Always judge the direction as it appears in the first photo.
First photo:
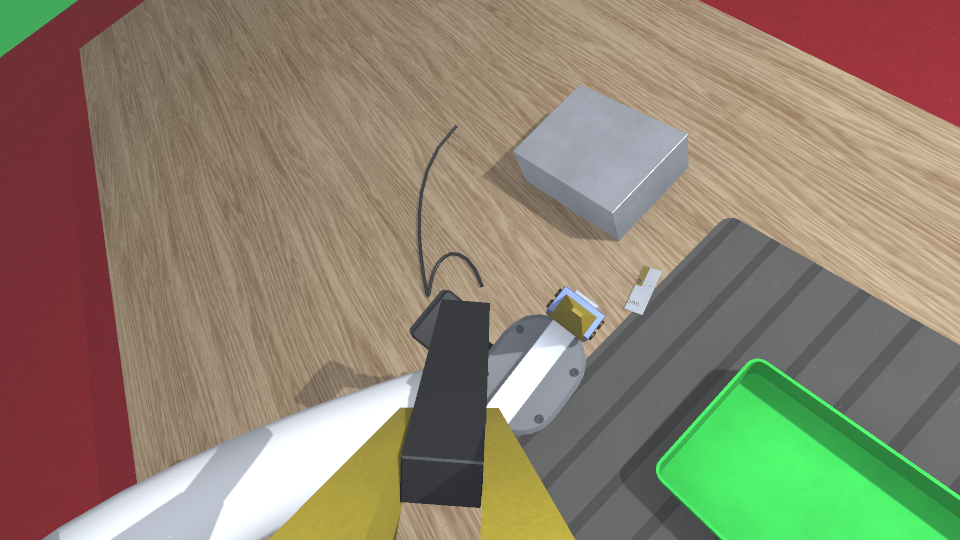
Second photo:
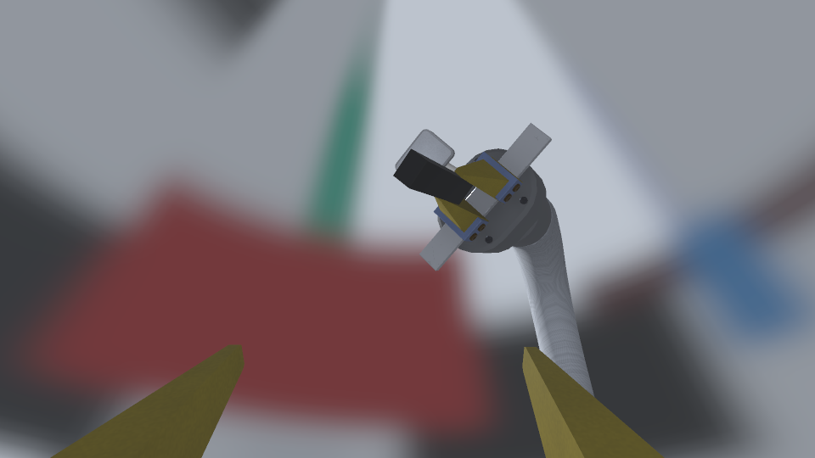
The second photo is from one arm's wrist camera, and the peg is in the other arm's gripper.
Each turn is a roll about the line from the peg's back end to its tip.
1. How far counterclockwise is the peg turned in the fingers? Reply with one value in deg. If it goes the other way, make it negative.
-5
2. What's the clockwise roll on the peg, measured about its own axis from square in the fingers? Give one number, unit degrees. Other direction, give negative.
5
